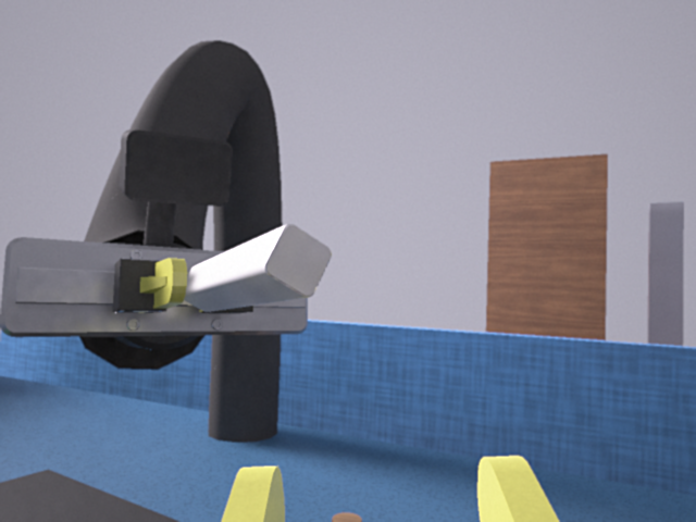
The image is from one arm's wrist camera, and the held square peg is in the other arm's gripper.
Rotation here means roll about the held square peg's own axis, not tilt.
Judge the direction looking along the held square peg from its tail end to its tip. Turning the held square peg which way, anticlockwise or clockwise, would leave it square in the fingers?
Clockwise
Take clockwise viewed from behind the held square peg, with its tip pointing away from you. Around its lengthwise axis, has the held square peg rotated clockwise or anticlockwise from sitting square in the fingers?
Anticlockwise
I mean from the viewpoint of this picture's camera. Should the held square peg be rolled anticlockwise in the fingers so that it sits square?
Yes
